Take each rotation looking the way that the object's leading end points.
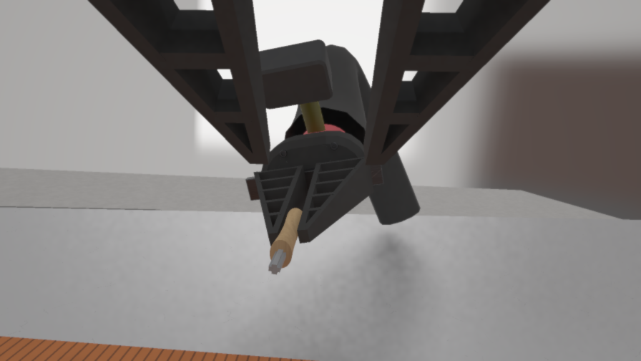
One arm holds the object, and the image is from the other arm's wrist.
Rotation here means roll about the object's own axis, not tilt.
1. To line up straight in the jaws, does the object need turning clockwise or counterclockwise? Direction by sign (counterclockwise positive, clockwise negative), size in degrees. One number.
-14

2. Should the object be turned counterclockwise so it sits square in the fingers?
no
